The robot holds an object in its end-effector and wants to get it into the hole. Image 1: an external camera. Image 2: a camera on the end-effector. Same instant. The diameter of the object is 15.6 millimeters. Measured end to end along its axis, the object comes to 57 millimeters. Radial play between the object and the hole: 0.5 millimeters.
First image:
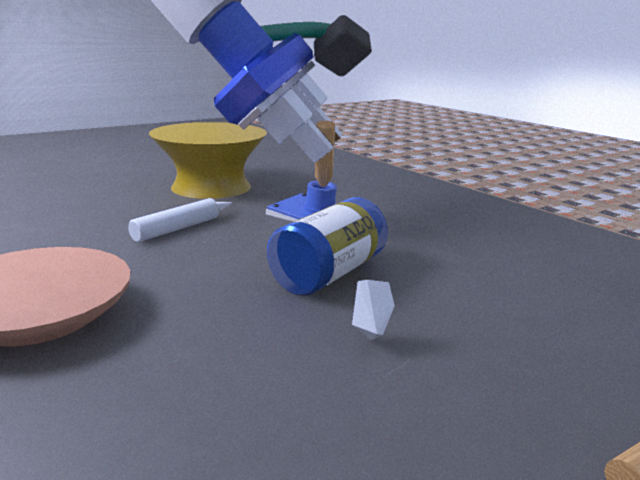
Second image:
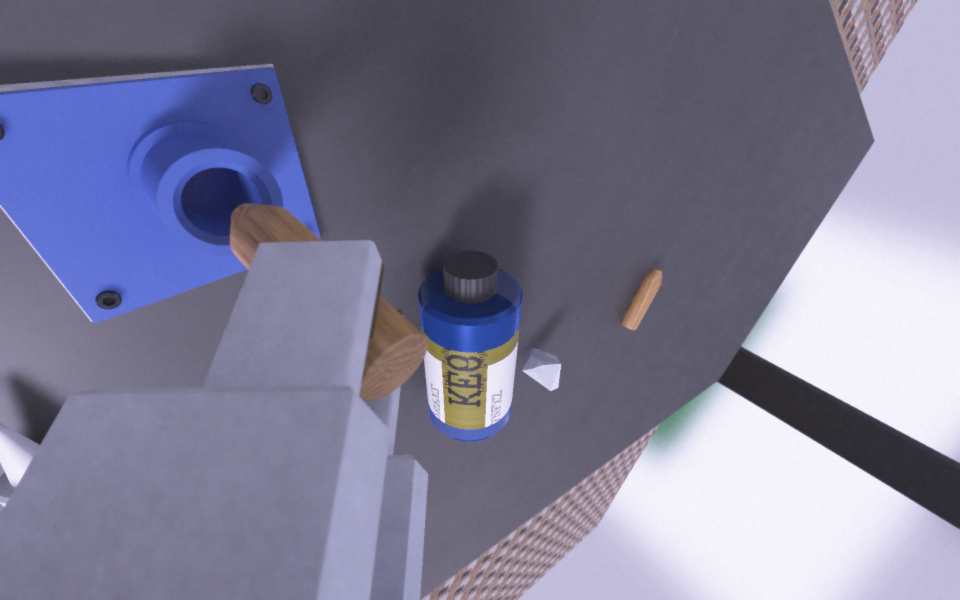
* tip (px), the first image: [323, 184]
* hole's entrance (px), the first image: [322, 185]
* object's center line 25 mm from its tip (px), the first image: [324, 159]
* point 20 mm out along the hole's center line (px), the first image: [324, 163]
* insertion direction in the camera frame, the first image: [-0.09, 0.91, 0.40]
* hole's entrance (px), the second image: [226, 205]
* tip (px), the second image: [246, 216]
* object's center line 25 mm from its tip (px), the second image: [303, 273]
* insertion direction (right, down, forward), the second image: [-0.68, -0.45, 0.57]
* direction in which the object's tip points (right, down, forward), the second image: [-0.72, -0.58, 0.39]
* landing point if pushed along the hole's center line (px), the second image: [244, 213]
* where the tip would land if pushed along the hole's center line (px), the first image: [323, 187]

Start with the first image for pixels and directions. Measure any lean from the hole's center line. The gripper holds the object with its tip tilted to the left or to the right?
The tip is tilted to the right.

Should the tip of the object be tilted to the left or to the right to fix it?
The tip should be tilted to the left.

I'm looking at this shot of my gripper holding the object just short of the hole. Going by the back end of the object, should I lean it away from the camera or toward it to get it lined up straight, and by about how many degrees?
Away from the camera, 12°

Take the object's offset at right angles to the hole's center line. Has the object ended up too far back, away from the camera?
No

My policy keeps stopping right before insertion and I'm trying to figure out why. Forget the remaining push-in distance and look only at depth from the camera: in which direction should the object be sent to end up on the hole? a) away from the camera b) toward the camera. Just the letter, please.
a

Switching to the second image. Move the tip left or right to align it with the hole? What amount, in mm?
left, 2.9 mm

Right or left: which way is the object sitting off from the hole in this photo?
right
